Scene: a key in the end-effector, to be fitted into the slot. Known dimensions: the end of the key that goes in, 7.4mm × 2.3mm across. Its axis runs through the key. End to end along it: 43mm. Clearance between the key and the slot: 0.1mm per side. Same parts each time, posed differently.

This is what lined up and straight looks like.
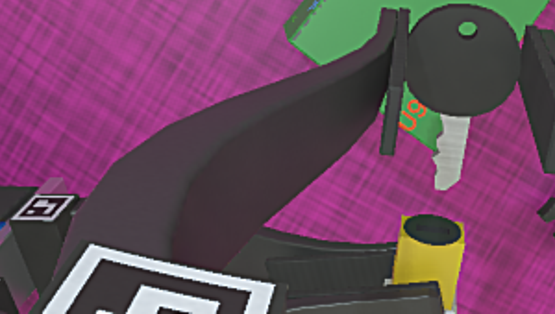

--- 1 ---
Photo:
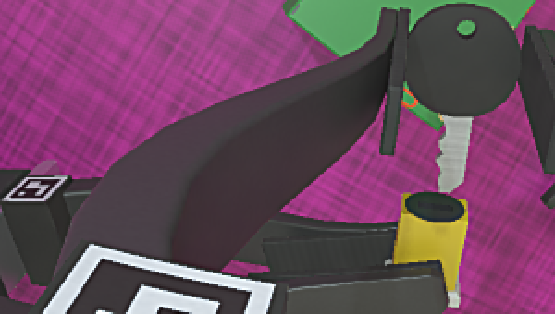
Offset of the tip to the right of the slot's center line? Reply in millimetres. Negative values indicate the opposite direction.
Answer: +1
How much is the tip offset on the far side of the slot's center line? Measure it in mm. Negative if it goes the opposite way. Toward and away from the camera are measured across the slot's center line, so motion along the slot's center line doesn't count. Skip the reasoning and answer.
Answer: +2
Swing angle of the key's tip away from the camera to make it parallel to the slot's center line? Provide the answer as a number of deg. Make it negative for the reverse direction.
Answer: +2

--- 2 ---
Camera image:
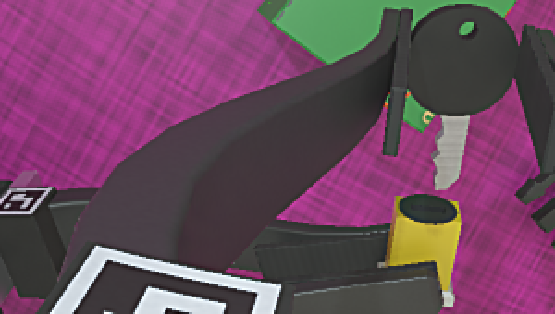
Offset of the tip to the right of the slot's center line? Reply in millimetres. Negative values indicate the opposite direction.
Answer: +2
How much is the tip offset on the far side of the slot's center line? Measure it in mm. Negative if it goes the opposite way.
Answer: 0
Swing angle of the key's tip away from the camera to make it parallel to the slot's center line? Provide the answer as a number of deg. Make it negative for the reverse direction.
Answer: 0

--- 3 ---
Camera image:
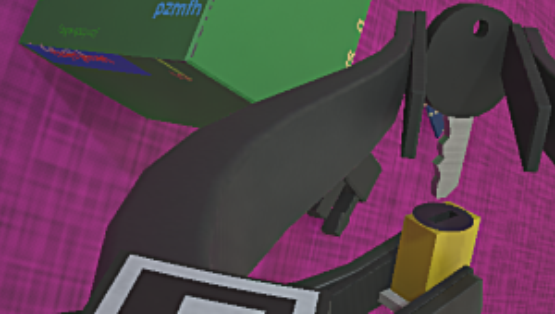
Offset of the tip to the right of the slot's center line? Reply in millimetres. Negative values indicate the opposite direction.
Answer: -2
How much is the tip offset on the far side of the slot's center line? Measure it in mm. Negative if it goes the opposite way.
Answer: +2
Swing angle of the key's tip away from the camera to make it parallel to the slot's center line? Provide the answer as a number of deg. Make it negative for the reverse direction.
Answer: +6

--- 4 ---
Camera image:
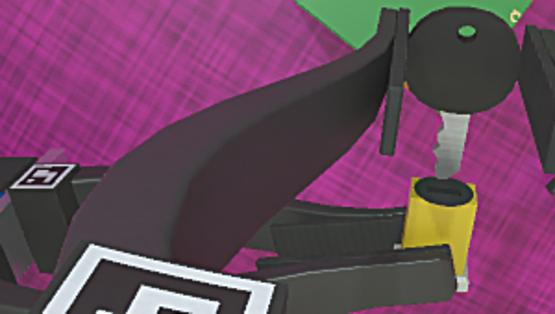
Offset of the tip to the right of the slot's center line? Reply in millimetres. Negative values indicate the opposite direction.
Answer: -1
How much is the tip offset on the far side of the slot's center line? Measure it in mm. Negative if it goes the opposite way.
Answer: +6
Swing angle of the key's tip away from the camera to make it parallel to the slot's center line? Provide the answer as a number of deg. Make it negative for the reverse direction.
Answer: -9

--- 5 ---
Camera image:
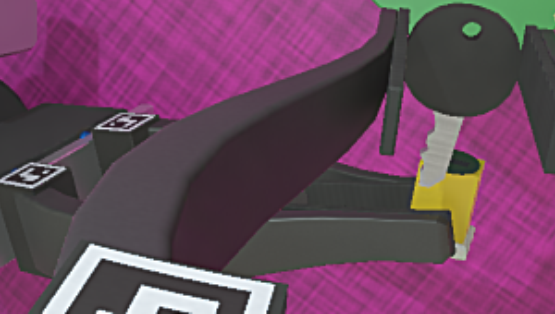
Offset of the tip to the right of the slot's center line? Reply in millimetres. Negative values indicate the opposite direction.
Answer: -5
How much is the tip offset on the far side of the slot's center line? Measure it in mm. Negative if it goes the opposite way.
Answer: -16

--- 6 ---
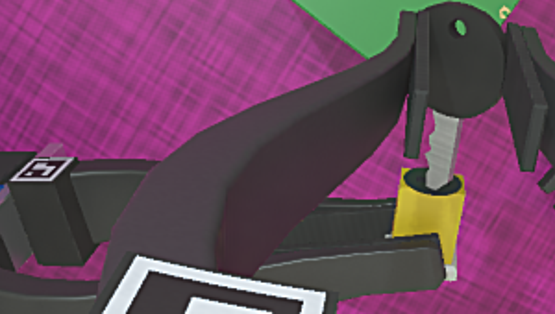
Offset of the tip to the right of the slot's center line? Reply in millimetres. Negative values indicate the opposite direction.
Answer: 0
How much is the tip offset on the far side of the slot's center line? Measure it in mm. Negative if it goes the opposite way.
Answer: -4
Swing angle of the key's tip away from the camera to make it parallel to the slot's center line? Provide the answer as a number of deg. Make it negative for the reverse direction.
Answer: 0

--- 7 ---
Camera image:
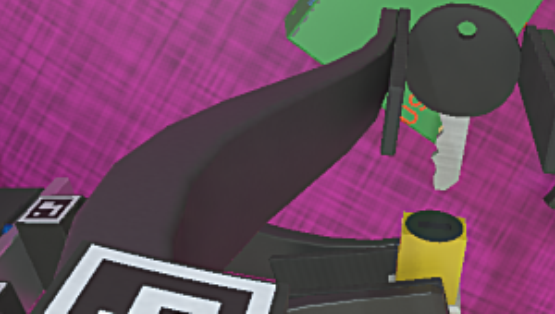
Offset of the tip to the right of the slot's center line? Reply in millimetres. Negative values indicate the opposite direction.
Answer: 0
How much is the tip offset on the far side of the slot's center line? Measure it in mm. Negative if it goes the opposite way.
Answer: 0
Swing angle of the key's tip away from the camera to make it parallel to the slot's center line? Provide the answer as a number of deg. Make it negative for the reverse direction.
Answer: +2
